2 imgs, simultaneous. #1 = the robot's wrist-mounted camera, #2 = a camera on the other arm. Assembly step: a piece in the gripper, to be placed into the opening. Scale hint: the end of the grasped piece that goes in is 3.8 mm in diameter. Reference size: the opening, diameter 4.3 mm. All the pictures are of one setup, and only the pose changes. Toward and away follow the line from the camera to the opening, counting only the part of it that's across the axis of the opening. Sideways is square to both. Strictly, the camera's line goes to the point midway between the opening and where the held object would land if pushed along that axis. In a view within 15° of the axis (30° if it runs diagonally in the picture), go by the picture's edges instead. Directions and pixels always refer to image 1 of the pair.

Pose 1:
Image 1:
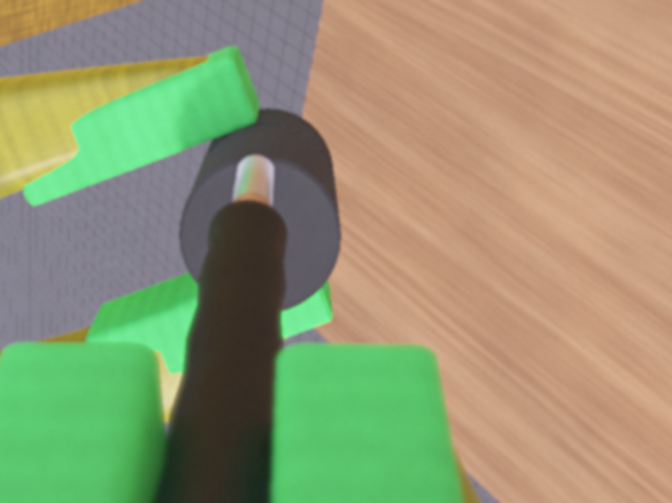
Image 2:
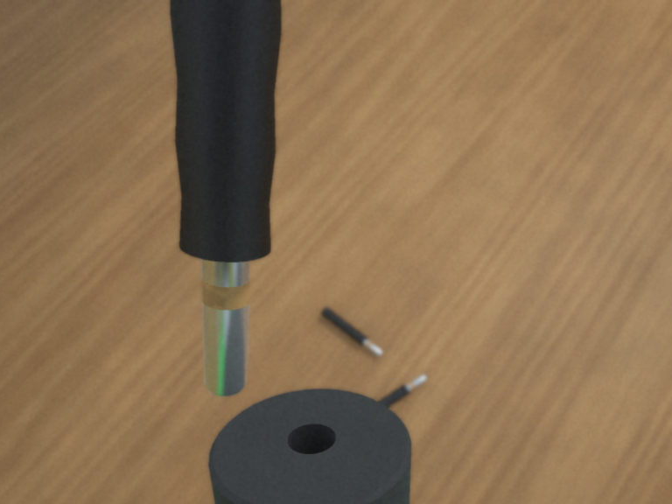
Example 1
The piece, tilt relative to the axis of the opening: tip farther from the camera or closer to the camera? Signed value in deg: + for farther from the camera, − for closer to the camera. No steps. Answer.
-8.5
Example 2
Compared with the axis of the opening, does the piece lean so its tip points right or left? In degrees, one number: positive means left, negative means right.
1.3
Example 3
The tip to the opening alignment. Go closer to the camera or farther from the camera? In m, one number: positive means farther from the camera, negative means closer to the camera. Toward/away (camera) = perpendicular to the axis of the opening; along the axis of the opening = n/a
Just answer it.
0.0083
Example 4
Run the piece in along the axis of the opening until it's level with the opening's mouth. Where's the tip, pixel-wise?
[257, 159]

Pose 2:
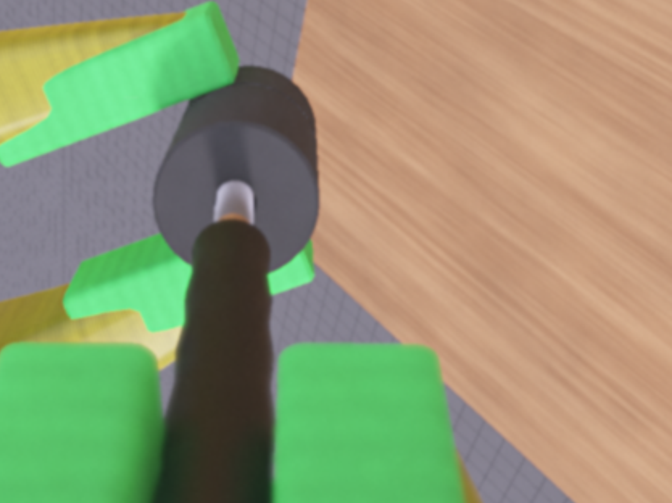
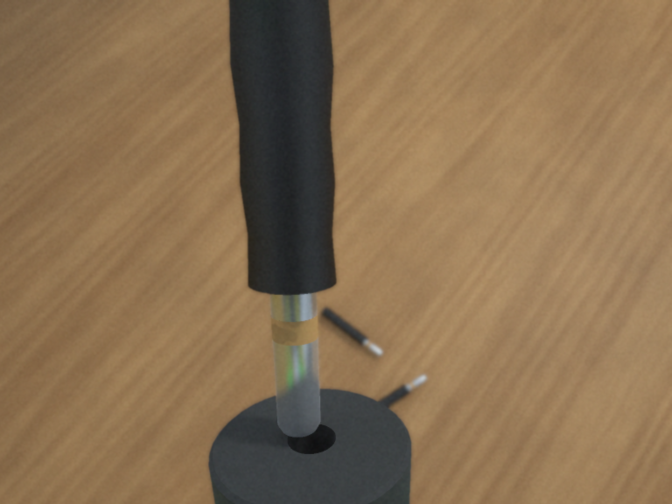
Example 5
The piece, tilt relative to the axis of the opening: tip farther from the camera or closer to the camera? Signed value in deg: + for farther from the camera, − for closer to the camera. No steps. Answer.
0.8
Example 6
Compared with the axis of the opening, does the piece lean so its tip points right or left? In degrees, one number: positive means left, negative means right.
2.8
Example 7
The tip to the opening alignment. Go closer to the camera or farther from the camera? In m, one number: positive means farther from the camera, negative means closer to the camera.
0.0011
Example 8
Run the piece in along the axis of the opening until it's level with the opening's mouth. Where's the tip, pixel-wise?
[235, 192]

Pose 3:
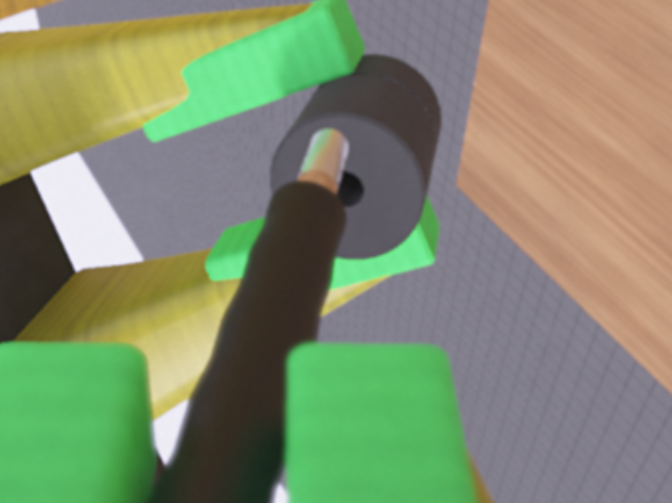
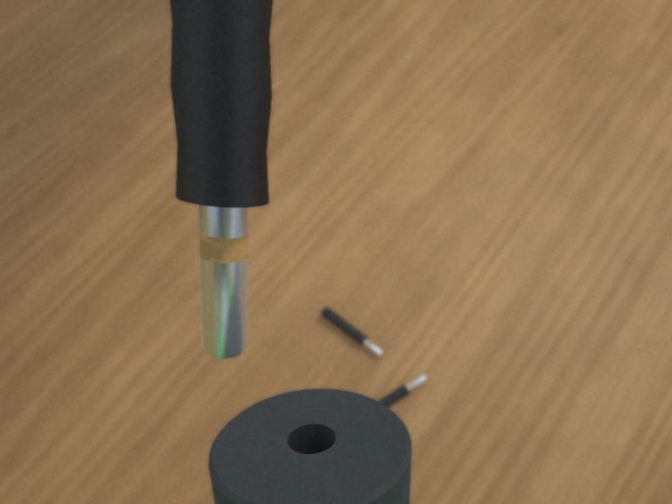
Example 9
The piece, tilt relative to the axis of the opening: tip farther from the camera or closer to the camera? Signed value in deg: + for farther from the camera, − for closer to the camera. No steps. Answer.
-4.5
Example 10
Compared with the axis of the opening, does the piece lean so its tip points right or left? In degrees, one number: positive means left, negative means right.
4.7
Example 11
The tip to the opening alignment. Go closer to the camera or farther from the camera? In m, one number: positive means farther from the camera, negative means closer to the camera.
0.0075
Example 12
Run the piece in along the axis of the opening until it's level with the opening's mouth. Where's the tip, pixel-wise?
[343, 118]

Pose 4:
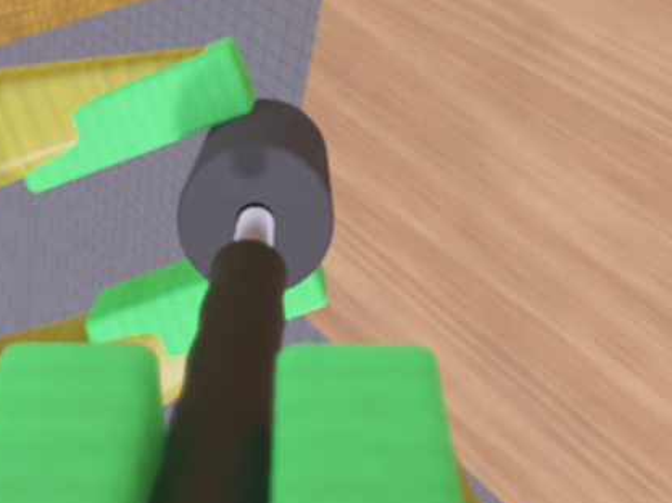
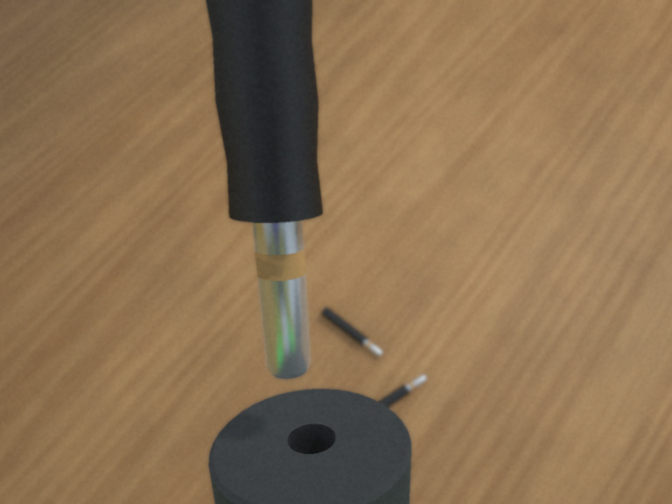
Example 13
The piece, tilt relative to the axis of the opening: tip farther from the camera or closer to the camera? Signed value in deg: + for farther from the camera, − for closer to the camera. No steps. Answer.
0.0
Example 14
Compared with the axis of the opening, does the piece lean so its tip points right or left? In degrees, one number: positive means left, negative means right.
0.0
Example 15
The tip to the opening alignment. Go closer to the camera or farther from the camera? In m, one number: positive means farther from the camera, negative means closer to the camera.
0.0021
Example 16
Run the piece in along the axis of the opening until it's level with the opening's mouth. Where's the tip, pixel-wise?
[259, 203]

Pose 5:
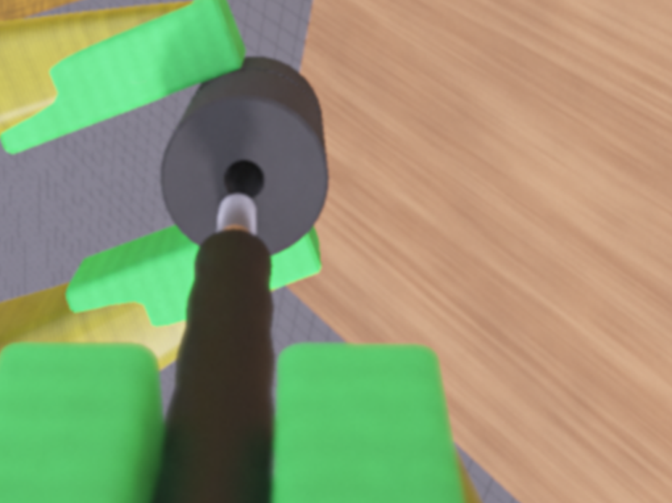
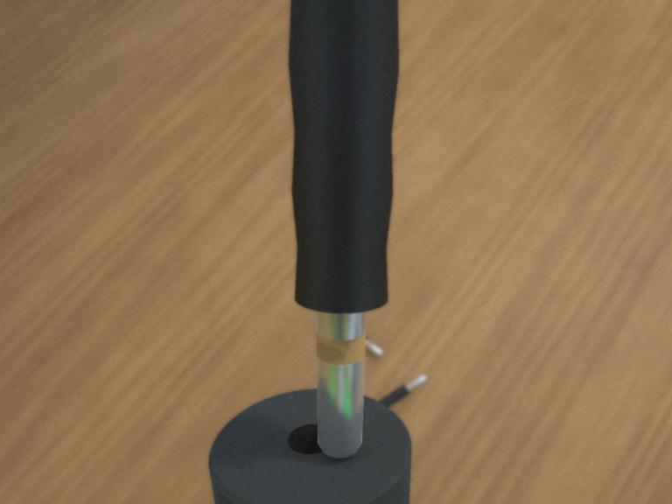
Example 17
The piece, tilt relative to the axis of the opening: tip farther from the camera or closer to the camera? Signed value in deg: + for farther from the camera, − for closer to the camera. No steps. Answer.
-0.8
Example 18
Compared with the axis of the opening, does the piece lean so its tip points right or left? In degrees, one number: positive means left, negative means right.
2.5
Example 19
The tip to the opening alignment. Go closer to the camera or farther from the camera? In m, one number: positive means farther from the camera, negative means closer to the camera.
-0.0031
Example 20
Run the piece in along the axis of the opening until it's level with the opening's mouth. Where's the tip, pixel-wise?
[237, 208]
